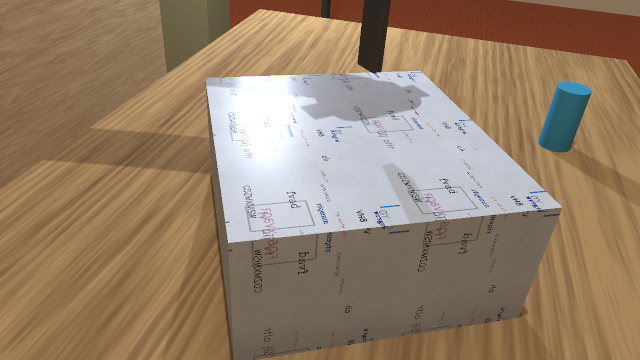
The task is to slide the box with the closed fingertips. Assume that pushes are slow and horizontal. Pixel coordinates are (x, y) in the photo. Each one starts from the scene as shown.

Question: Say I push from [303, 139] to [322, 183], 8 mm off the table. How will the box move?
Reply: It slides along with almost no turn.

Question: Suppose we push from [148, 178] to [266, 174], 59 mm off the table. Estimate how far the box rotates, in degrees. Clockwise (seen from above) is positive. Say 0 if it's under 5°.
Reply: 0

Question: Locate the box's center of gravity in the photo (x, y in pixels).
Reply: [346, 186]

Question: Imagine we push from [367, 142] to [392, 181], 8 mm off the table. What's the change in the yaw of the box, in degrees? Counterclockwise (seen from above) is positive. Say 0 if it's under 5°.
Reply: -13

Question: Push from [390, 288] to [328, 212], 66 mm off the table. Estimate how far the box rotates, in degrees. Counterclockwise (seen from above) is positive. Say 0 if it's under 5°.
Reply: -12
